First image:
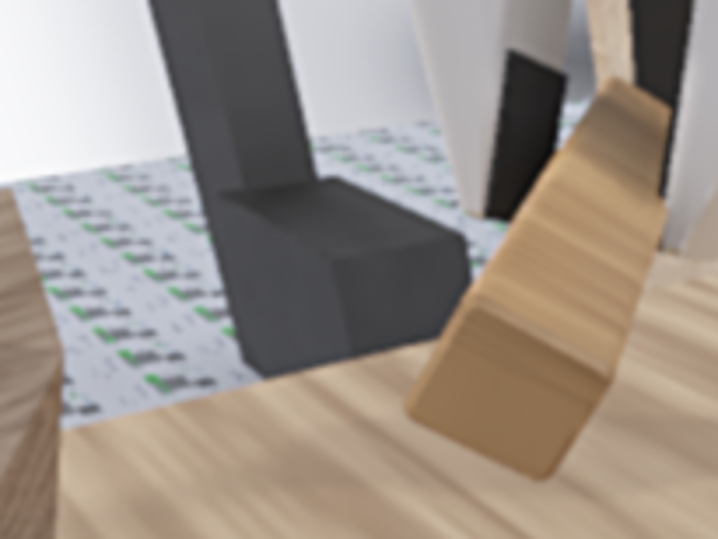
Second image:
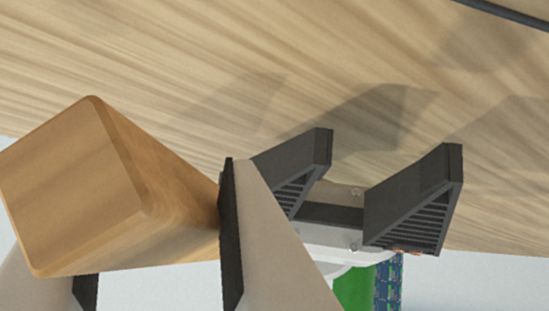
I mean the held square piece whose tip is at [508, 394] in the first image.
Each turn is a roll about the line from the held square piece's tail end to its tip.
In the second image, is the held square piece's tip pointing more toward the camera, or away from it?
Away
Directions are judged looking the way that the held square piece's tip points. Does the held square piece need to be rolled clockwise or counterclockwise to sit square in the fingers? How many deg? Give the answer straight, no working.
Clockwise, 28°
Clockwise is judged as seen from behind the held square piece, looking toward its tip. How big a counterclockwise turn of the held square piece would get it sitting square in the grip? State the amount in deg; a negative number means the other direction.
-28
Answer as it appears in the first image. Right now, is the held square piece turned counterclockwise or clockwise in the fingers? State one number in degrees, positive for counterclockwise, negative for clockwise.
-28
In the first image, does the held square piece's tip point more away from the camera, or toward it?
Toward
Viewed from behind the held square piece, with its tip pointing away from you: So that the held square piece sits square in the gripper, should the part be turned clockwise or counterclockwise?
Clockwise
